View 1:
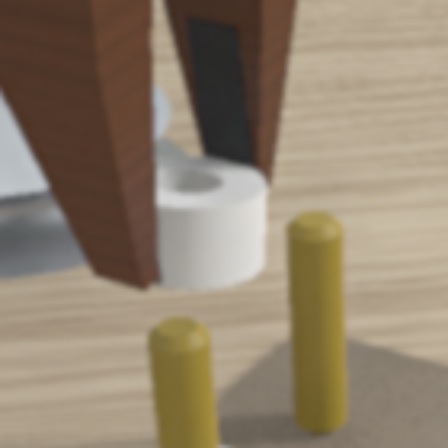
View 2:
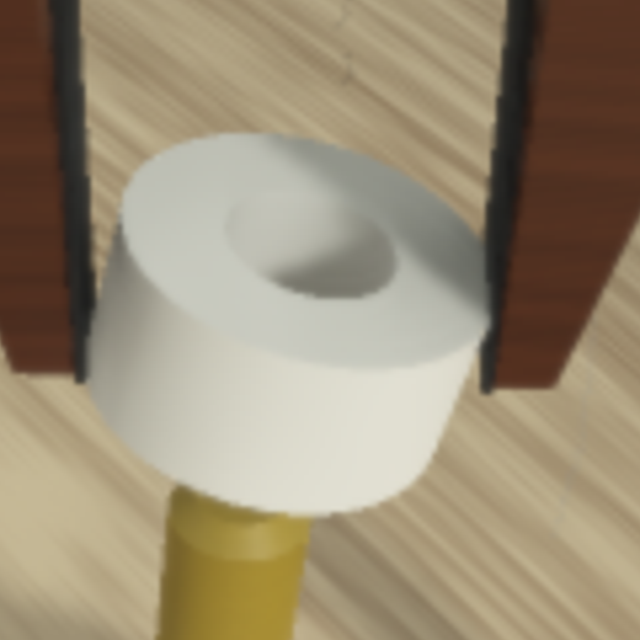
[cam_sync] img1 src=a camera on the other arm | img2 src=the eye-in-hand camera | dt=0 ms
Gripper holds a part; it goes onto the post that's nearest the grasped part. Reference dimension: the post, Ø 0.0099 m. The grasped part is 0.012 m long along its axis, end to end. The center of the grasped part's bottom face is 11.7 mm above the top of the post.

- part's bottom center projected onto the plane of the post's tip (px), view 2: [245, 519]

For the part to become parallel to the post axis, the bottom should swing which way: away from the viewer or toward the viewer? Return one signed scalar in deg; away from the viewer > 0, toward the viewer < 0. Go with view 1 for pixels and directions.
+6

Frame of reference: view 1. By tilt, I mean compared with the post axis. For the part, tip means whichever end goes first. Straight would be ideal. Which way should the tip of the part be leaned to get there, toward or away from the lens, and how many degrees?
Away from the lens, 6°
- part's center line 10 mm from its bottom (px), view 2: [301, 273]
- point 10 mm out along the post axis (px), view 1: [172, 268]
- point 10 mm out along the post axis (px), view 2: [256, 383]

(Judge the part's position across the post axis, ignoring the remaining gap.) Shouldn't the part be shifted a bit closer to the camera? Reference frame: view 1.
No
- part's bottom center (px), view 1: [186, 261]
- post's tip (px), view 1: [177, 326]
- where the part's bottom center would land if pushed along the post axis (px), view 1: [192, 329]
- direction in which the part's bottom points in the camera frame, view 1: [-0.05, 0.85, 0.52]
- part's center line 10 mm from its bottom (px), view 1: [187, 196]

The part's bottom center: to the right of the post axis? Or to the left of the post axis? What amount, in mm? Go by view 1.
right, 2.2 mm

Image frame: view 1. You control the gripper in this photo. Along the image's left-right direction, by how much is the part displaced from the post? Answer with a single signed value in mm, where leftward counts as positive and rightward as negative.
-2.2 mm
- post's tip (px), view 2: [242, 492]
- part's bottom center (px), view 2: [262, 390]

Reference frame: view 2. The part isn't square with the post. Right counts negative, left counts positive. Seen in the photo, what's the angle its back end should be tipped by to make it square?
8°
